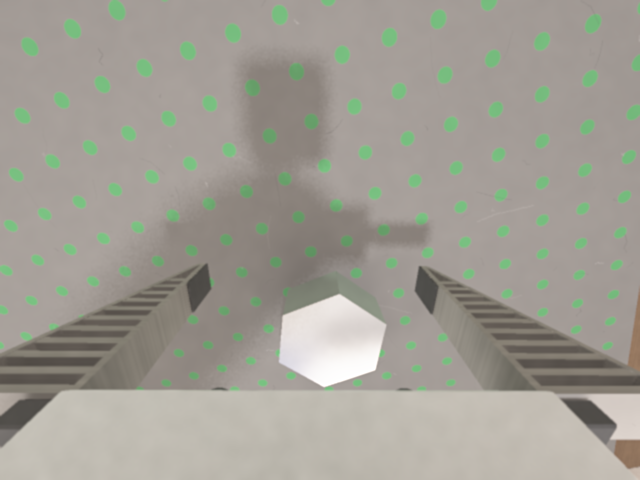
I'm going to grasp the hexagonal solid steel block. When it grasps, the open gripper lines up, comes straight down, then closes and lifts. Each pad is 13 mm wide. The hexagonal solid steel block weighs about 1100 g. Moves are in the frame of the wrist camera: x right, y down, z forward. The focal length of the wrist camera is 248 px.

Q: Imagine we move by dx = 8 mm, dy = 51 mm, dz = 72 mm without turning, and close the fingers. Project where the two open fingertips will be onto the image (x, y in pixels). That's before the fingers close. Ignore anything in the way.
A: (263, 329) and (390, 330)

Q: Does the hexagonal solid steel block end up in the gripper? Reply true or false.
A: true

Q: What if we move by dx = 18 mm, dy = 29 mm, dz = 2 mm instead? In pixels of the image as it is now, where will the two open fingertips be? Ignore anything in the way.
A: (251, 336) and (453, 337)

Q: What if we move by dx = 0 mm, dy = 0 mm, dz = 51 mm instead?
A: (243, 265) and (387, 266)
